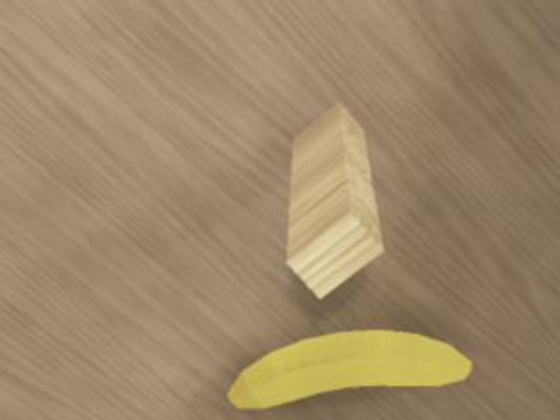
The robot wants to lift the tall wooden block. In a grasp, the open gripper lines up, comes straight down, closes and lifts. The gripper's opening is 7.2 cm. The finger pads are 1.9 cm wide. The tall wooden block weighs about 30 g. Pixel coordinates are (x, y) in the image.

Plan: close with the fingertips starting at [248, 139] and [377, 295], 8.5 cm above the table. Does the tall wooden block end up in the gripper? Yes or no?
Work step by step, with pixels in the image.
Way in: clear.
The fingers overlap it by 4.1 cm from their tips.
Width at the pads: 1.6 cm
Once gripped, the pads press on it head-on.
Weight: about 30 g
Center of mass: [331, 186], 0.7 cm horizontally from the middle of where it's gripped
The pads can hold that.
Answer: Yes
